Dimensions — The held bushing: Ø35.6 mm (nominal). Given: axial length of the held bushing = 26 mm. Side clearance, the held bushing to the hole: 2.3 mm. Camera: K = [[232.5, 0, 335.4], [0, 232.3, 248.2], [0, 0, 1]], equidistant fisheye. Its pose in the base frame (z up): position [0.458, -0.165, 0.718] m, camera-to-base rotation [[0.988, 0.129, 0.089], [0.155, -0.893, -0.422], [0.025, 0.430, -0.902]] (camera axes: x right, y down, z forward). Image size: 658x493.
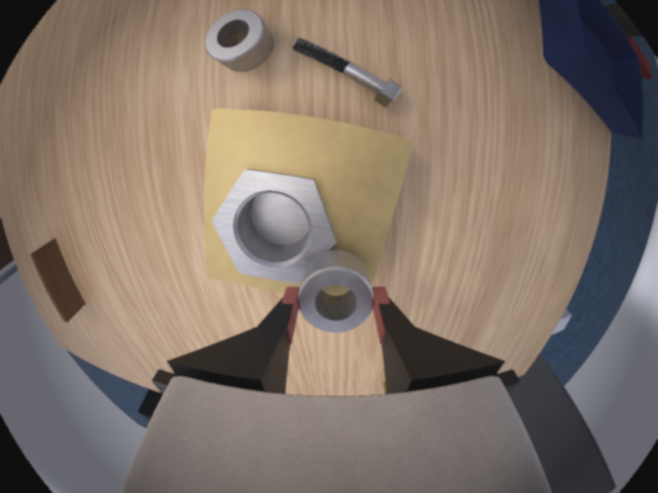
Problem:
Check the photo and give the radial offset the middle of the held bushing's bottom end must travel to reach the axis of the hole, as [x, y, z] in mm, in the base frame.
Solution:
[-38.2, 22.6, 0.0]
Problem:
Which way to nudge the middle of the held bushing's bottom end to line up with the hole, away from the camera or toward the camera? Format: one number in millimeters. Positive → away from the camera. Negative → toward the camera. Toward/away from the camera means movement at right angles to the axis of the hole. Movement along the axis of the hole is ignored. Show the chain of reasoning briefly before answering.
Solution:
Leading end at (336, 280), hole at (271, 231)
Gap along the axis ≈ 4.4 mm
Pushed straight in, it lands at (335, 276)
Its miss has a component of 30.9 px away from the camera
Scale that way ≈ 1.62 px/mm
Offset = 30.9 / 1.62 = 19.1 mm
Final answer: -19.1
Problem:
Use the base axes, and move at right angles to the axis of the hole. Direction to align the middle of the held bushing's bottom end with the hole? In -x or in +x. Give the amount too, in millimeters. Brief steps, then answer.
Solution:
Move right ≈ -40.1 mm, along [1.00, -0.09, 0.00]
Move away from the camera ≈ -19.1 mm, along [-0.09, -1.00, 0.00]
x: -40.1 × 1.0 + -19.1 × -0.09 = -38.4 mm
Final answer: -x, 38.4 mm
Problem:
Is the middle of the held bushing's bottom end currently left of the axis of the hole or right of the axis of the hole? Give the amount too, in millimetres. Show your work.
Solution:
Leading end at (336, 280), hole at (271, 231)
Gap along the axis ≈ 4.4 mm
Pushed straight in, it lands at (335, 276)
Its miss has a component of 73.1 px right
Scale that way ≈ 1.82 px/mm
Offset = 73.1 / 1.82 = 40.2 mm
Final answer: right, 40.2 mm
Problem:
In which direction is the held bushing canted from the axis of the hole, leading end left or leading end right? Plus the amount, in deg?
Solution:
right, 4°
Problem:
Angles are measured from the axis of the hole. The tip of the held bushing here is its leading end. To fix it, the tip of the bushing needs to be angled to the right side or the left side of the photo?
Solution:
It needs to be angled to the left side.
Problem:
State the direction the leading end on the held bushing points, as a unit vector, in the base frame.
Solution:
[0.05, -0.15, -0.99]
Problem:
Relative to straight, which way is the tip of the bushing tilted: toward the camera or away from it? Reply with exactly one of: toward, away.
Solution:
away
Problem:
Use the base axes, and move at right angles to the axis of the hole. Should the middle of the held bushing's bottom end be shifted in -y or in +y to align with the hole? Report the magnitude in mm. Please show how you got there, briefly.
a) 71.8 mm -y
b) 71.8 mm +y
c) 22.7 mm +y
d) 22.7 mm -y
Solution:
Move right ≈ -40.1 mm, along [1.00, -0.09, 0.00]
Move away from the camera ≈ -19.1 mm, along [-0.09, -1.00, 0.00]
y: -40.1 × -0.09 + -19.1 × -1.0 = 22.7 mm
Final answer: c
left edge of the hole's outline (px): (236, 223)
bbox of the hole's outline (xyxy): [236, 193, 308, 264]
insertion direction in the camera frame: [-0.02, -0.43, 0.90]
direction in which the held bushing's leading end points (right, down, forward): [0.00, -0.29, 0.96]
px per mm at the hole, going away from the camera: 1.7
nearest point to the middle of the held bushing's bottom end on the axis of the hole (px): (269, 234)
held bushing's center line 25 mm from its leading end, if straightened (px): (337, 309)
